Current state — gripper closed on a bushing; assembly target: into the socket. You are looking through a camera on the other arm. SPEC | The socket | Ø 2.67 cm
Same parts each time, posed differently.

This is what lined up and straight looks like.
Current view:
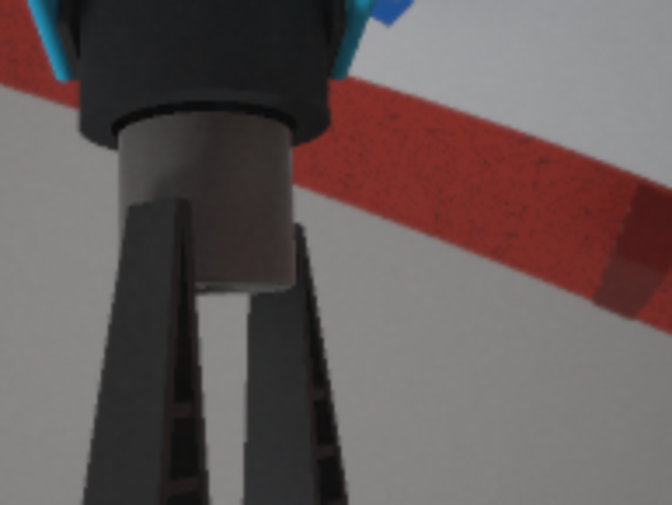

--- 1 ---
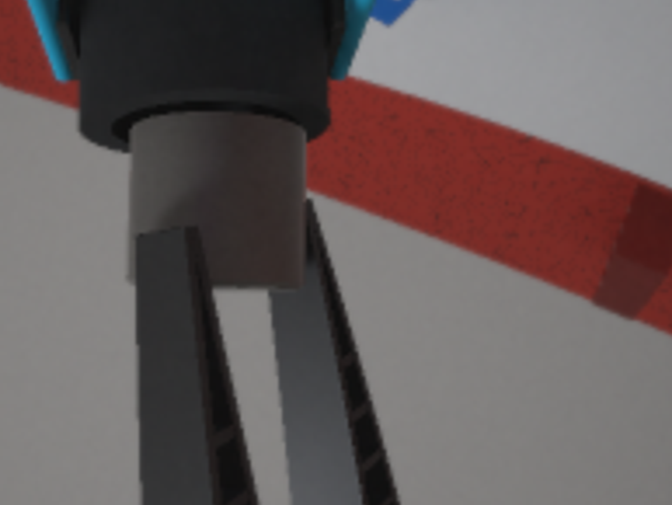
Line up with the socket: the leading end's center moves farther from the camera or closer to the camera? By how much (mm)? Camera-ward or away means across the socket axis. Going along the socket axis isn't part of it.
Farther, 1 mm

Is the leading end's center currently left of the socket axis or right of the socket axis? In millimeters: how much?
Right, 2 mm

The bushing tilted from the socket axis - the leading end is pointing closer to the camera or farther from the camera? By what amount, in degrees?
Closer, 3°
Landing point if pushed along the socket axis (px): (218, 125)

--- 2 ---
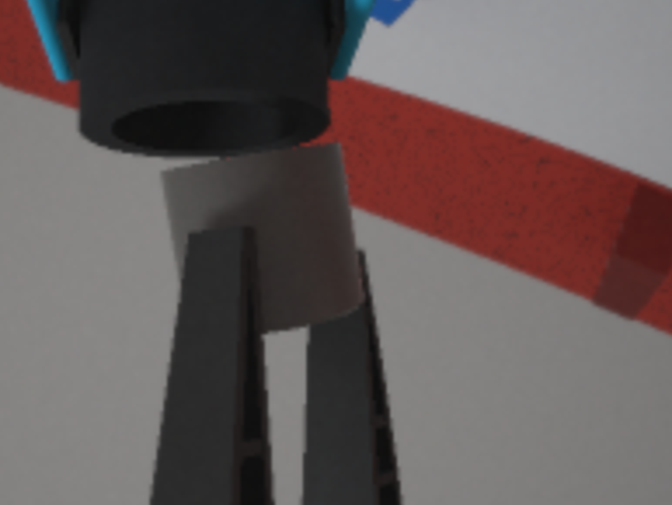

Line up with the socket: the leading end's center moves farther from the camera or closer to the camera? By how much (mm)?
Farther, 6 mm

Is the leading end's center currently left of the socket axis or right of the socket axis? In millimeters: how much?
Right, 6 mm

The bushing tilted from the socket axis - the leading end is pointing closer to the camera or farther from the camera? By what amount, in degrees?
Closer, 12°
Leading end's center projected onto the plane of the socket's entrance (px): (248, 116)

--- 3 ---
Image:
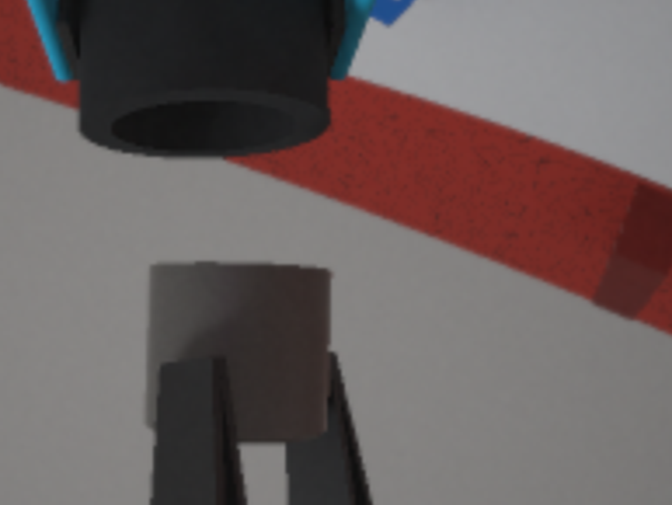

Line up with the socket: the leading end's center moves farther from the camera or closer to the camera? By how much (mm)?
Farther, 3 mm

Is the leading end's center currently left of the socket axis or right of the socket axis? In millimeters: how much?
Right, 5 mm

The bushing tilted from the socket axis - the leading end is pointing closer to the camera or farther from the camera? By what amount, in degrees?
Closer, 2°
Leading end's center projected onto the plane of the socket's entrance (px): (236, 121)

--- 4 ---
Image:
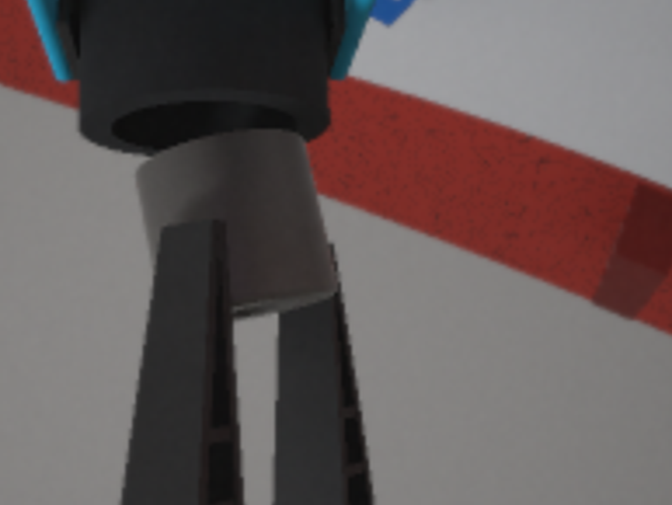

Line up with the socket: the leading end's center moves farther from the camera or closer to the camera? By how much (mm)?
0 mm

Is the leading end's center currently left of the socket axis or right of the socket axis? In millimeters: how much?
Right, 2 mm

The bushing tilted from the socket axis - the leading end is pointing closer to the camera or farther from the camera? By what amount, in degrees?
Farther, 3°
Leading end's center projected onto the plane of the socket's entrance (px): (219, 128)
